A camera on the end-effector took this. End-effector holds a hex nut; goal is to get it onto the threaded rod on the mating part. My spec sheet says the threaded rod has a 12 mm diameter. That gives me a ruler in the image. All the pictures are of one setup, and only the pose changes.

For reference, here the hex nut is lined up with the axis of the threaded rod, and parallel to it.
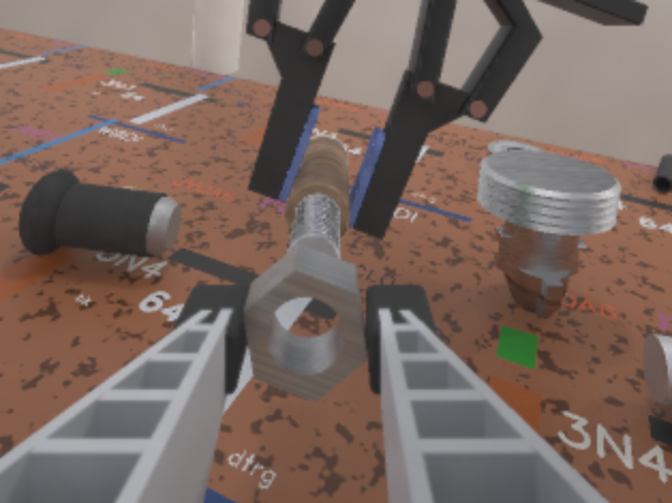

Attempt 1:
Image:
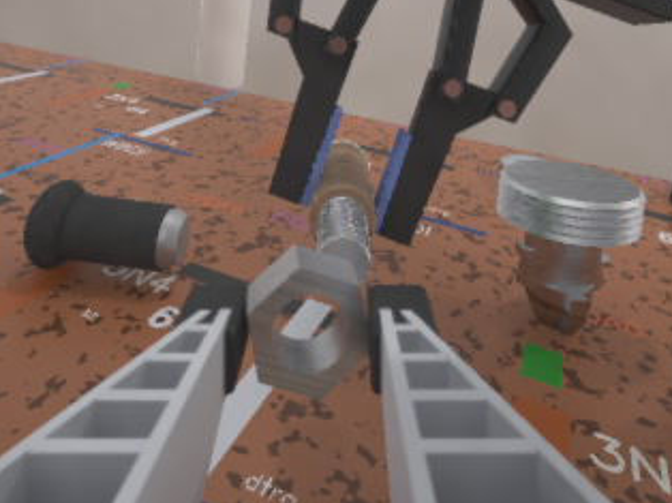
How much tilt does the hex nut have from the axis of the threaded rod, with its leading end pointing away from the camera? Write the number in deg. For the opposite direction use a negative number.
1
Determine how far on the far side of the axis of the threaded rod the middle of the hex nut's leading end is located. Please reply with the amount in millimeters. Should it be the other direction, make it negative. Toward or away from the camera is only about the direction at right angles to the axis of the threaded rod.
3.1
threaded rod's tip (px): (342, 265)
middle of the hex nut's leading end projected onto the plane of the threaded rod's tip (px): (307, 278)

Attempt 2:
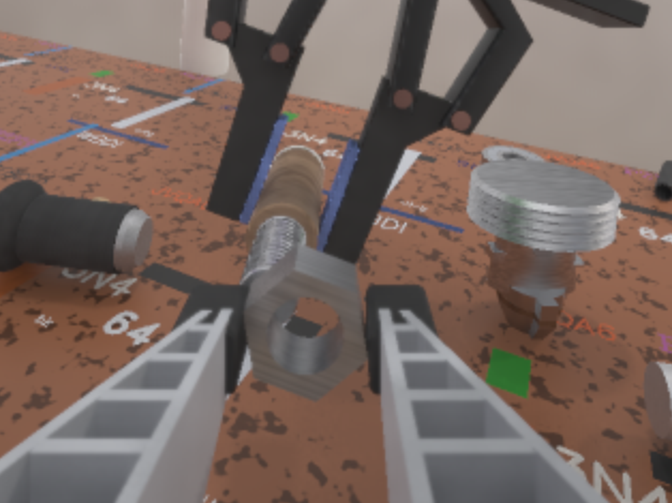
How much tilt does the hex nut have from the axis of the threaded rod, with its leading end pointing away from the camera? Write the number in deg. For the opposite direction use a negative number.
0
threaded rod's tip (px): (267, 298)
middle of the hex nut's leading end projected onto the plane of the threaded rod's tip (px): (309, 300)

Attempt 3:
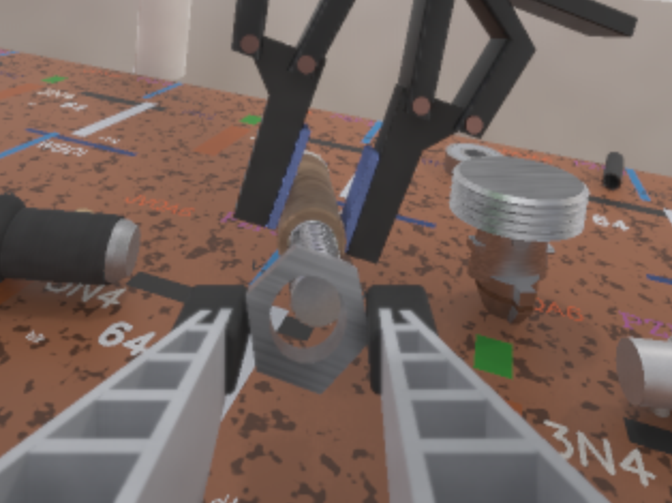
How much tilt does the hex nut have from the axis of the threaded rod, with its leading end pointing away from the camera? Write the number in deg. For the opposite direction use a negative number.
20
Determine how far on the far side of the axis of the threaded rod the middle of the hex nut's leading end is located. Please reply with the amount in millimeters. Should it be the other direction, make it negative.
-2.9
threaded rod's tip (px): (319, 298)
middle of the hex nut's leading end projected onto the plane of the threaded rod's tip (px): (303, 286)

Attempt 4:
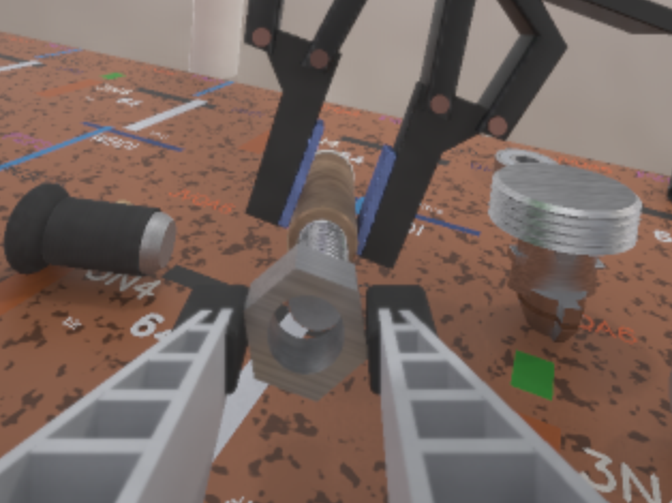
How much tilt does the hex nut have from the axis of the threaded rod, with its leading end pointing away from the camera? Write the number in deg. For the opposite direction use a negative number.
2
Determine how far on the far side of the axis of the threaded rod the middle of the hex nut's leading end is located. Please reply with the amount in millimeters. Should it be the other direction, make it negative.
-1.1
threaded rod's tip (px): (317, 301)
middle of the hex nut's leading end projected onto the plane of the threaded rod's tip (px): (308, 294)

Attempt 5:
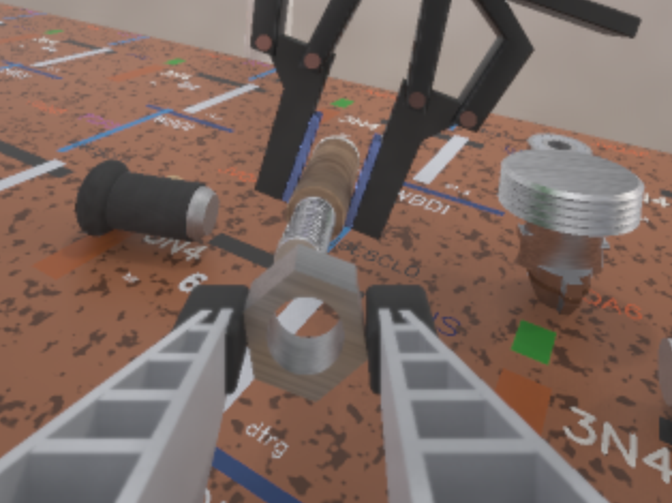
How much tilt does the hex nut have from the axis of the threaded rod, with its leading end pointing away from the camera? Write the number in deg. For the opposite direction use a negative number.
4
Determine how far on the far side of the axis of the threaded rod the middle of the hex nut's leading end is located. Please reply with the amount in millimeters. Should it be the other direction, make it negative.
-8.6
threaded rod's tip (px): (298, 261)
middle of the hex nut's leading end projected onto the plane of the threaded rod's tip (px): (328, 235)

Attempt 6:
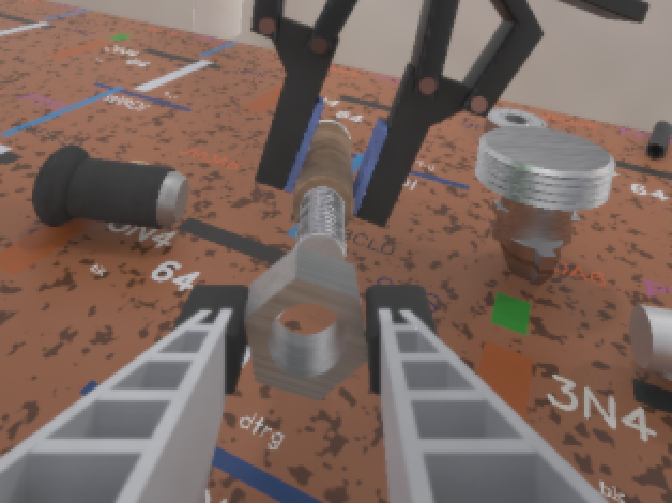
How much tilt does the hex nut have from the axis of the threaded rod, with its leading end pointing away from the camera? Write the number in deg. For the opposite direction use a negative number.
0
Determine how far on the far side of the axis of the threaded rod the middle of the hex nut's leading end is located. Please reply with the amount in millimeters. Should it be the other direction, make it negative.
-3.9
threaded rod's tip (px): (319, 258)
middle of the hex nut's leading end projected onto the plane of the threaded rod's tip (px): (313, 241)
